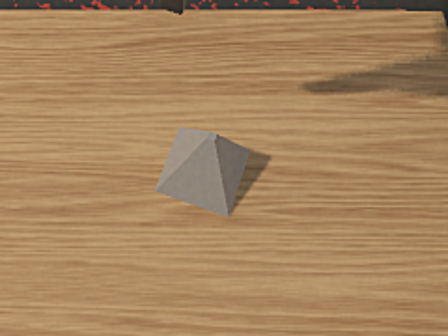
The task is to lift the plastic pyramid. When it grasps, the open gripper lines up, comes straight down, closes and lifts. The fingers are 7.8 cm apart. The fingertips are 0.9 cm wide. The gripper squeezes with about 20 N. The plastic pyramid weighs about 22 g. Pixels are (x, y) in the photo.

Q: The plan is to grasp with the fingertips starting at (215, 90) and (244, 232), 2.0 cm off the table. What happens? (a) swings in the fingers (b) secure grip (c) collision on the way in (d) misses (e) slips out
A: e
